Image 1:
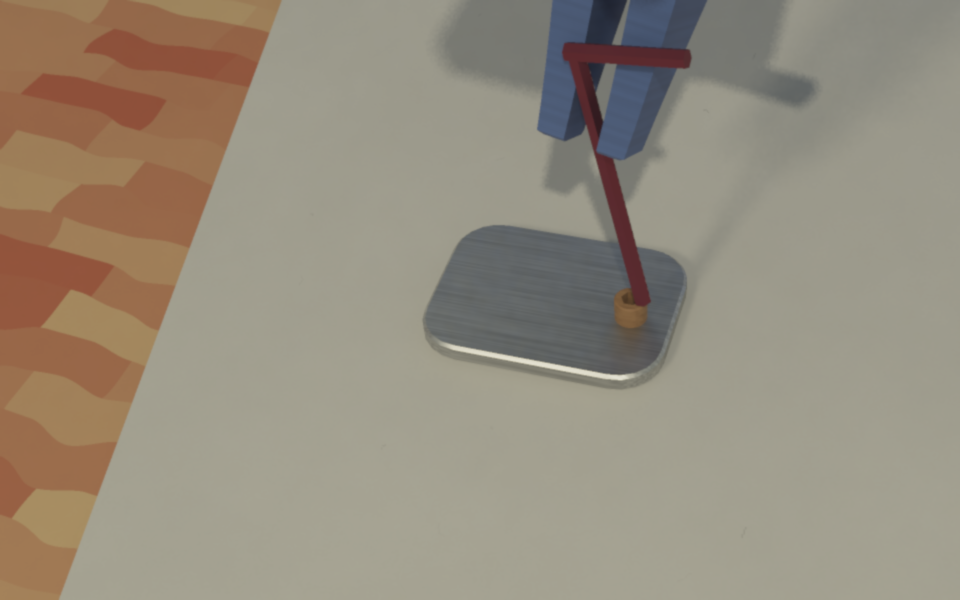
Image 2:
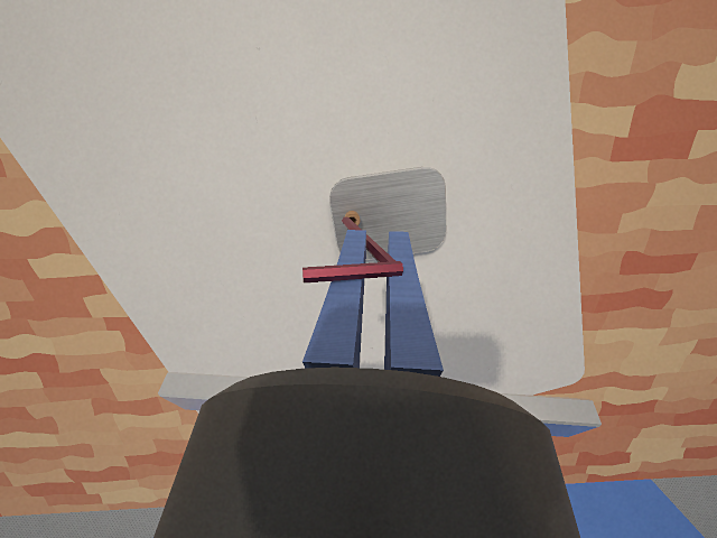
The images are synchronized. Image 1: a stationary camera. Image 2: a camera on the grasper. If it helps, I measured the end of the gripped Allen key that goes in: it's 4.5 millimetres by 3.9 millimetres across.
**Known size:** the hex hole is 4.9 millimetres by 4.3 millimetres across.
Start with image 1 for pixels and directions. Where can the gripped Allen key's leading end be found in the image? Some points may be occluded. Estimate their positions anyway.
[643, 301]
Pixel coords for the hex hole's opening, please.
[630, 298]
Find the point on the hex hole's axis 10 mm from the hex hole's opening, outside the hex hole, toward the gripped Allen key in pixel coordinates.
[630, 269]
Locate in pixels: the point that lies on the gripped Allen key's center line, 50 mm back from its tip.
[600, 144]
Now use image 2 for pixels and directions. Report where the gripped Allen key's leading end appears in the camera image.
[345, 220]
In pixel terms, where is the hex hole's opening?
[352, 220]
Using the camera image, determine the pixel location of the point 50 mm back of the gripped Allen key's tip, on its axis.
[370, 245]
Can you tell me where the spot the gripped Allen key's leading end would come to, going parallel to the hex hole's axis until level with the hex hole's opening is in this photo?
[345, 220]
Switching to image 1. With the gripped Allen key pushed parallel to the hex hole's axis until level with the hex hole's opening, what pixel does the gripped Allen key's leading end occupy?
[643, 303]
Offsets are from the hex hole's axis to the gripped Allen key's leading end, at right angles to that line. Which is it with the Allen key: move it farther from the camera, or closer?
Move it farther from the camera, 2 mm.
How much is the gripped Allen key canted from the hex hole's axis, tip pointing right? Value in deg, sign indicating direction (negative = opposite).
11
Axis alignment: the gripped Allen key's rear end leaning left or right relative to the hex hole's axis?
left
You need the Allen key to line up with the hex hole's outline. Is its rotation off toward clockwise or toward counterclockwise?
It's off toward clockwise.
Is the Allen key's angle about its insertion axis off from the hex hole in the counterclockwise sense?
No.
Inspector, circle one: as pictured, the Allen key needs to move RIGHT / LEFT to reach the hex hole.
Left
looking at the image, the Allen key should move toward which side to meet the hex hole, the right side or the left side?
the left side
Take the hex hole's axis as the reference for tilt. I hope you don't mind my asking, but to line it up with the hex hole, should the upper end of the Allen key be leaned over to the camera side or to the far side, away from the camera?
Camera side
